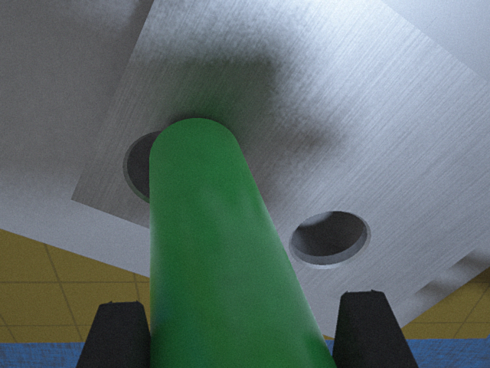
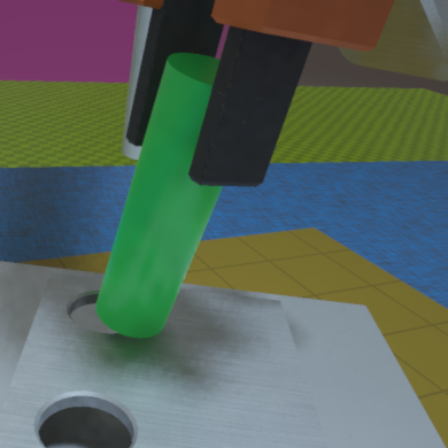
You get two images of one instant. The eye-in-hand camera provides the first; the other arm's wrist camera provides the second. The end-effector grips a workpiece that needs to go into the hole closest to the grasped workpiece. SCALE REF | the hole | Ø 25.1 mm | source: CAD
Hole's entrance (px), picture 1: [172, 173]
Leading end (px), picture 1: [196, 160]
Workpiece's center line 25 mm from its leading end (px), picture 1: [208, 218]
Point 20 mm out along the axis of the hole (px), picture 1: [162, 222]
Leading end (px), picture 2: [130, 312]
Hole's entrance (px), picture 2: [105, 310]
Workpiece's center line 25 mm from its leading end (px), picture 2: [152, 251]
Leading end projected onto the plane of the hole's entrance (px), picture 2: [129, 318]
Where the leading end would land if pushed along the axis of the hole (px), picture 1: [196, 155]

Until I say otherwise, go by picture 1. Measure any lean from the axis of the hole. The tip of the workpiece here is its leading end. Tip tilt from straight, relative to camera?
6° away from the camera.

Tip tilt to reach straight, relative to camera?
6° toward the camera.

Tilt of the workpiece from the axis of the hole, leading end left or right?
Left

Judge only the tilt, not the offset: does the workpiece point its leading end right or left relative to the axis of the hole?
Left

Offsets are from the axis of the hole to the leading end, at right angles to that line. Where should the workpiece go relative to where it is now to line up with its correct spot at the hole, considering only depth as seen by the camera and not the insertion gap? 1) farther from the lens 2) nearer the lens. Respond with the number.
1

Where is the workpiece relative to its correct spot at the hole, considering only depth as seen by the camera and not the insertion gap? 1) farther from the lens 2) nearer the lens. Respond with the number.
2

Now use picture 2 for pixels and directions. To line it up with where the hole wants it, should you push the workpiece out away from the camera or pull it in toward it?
Push out

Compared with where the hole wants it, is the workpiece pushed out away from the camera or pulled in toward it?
Pulled in
